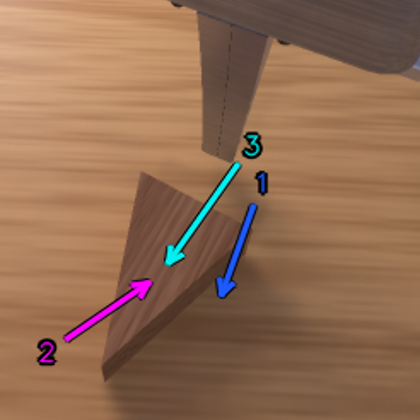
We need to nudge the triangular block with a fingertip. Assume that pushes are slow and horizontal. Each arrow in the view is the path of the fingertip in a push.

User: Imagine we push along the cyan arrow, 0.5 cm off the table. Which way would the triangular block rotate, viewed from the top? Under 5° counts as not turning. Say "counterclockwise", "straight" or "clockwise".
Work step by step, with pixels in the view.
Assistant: The push goes from (237, 165) to (168, 262).
In the view, it goes mostly down.
The center of mass is at (166, 260). Projected to the push's height, it's at (166, 266).
The push's line passes through the center of mass.
Pushing down, through the center of mass, slides it with almost no turn.
Answer: straight
